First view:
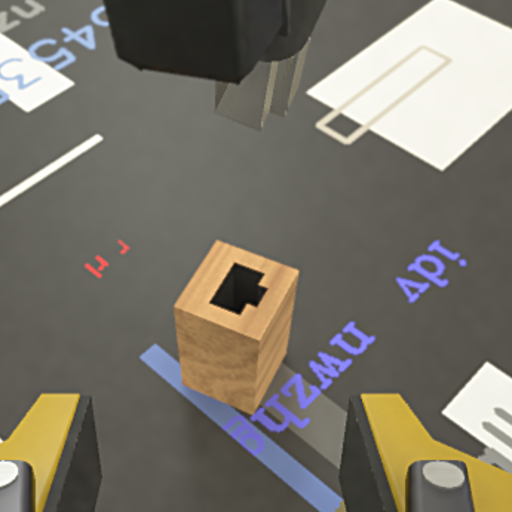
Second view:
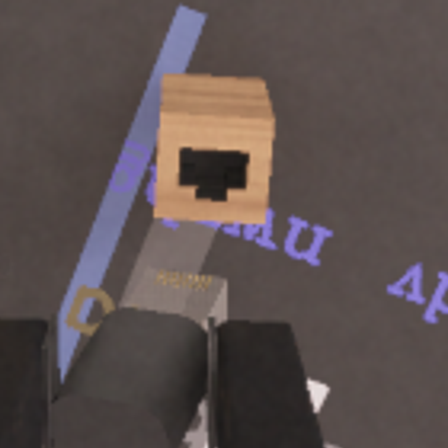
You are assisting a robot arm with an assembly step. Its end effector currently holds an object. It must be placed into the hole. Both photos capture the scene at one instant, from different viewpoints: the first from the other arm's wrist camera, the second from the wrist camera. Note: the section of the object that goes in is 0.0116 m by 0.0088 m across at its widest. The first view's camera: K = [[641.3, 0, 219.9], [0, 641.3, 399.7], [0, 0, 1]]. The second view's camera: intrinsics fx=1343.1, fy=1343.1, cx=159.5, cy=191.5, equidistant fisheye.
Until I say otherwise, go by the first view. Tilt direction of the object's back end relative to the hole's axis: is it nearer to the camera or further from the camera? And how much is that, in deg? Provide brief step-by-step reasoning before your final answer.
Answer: If it were straight, the object would be seen about 55° from end-on
It's seen about 37° from end-on
Its back end leans 55 - 37 = 18° nearer to the camera, so its tip points further from the camera
=> nearer, 18°
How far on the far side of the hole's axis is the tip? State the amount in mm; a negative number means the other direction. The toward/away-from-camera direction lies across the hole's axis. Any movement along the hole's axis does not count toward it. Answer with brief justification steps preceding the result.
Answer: The first view: tip at (253, 88), hole at (237, 288)
The second view: tip at (188, 292), hole at (213, 169)
Let g be the gap along the axis, d the offset away from the first view's camera, and s the offset to the right in the first view
s ≈ 1.5 mm
In the first view it looks 26.8 mm out along the axis: 0.63 g + 0.78 d - 0.01 s = 26.8
In the second view it looks -5.0 mm across the axis (right is positive): 0.97 d + 0.26 s = -5.0
Solving: g = 49.4 mm, d = -5.6 mm
=> -5.6
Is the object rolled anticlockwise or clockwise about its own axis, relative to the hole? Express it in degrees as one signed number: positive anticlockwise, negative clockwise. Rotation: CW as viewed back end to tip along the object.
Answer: +3
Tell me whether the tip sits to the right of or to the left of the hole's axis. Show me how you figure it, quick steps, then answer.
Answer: Tip at (253, 88), hole at (237, 288)
Gap along the axis ≈ 49.6 mm
Pushed straight in, it lands at (243, 309)
Its miss has a component of 7.3 px to the right
Scale that way ≈ 4.86 px/mm
Offset = 7.3 / 4.86 = 1.5 mm
=> right
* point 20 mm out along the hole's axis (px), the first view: (239, 217)
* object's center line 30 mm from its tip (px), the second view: (121, 414)
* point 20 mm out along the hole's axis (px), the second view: (216, 204)
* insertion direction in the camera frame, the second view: [0.01, -0.30, 0.95]
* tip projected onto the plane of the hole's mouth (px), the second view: (186, 187)
